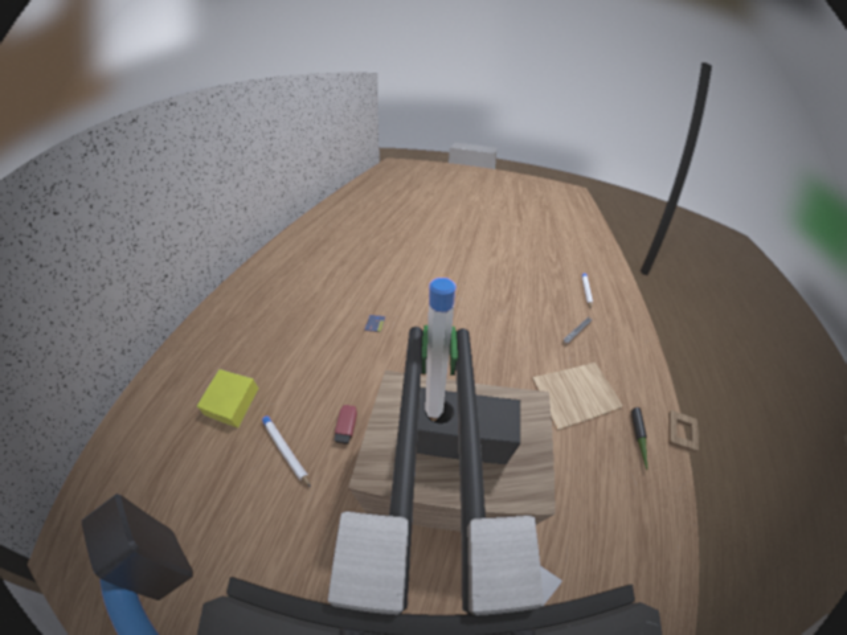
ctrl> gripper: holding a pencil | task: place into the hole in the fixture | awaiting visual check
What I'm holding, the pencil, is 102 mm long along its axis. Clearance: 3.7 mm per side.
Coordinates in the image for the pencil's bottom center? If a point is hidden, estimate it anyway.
[433, 421]

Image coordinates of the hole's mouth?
[439, 411]

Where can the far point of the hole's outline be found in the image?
[441, 400]

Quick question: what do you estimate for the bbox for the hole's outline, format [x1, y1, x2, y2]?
[426, 400, 453, 423]

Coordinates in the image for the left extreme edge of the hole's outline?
[426, 410]

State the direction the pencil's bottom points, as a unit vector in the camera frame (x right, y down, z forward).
[-0.02, 0.75, 0.66]

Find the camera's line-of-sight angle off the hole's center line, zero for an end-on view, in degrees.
30

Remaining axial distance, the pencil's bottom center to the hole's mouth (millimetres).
6.0 mm

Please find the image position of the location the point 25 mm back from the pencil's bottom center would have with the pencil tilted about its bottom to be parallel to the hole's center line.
[435, 399]

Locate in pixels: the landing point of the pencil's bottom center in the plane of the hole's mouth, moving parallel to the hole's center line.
[432, 425]

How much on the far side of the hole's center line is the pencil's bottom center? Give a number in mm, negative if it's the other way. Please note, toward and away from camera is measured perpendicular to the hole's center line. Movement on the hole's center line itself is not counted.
-10.9

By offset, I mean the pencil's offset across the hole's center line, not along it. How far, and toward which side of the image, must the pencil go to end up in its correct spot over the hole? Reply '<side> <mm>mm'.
right 3.4mm

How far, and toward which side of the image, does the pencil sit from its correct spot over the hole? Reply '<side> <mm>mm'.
left 3.4mm
